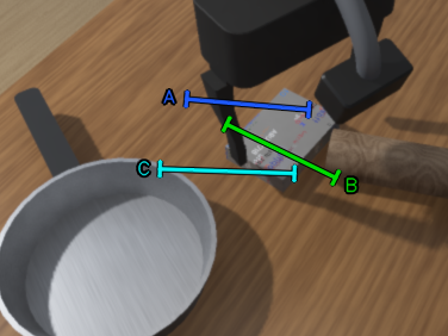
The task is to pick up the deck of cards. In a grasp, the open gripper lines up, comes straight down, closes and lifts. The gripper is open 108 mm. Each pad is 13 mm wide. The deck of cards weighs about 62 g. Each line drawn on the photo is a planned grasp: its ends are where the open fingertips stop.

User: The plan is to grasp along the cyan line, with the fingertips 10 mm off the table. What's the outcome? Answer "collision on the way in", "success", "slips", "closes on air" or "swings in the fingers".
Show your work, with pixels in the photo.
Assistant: Open fingertips: (160, 169) and (294, 173)
Way in: a finger hits the deck of cards at (295, 162).
Answer: collision on the way in
